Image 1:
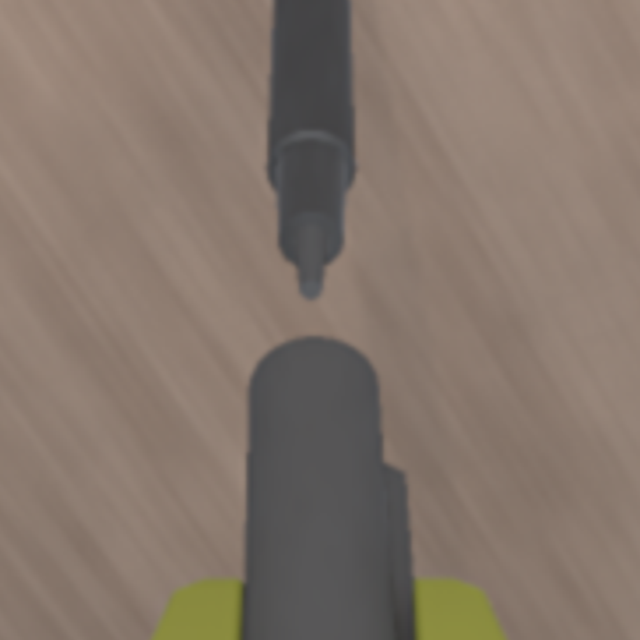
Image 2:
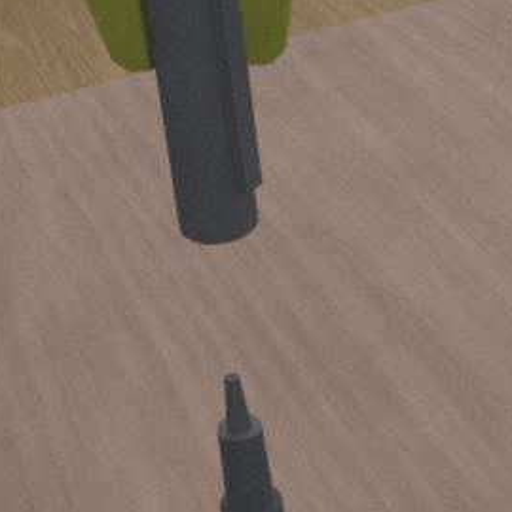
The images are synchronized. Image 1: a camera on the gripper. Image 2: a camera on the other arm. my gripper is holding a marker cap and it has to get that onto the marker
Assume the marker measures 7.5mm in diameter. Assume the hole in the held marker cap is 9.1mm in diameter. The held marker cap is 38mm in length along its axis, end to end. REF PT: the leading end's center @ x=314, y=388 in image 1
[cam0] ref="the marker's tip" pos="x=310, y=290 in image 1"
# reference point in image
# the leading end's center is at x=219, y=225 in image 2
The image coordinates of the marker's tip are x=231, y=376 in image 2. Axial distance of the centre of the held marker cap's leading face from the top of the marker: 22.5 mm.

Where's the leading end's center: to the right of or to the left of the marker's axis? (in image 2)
right
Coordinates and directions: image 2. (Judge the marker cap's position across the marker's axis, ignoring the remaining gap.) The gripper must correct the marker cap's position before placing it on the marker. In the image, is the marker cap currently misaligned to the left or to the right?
To the right
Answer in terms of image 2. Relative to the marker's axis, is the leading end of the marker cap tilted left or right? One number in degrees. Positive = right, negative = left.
-1
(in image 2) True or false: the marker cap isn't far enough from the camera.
False
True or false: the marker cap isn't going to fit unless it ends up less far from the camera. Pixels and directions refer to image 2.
True
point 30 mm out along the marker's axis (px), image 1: x=310, y=489
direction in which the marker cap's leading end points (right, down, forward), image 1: [0.00, -0.45, 0.89]
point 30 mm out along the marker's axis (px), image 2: x=203, y=195
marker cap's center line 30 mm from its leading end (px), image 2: x=191, y=31
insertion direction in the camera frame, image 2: [0.15, 0.90, 0.41]
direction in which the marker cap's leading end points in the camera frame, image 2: [0.13, 0.90, 0.42]
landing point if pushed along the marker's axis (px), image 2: x=239, y=357
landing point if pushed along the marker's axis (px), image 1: x=314, y=247
